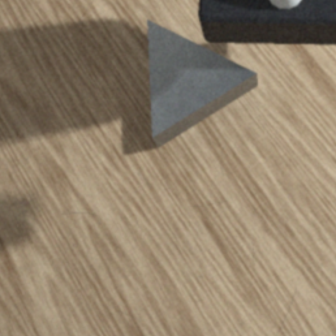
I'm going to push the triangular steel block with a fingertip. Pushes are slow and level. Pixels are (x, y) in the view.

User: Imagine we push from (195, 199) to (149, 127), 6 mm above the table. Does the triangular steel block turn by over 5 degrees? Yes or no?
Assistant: Yes

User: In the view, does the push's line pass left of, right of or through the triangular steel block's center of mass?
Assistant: Left of it

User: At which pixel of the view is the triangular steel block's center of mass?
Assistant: (187, 81)
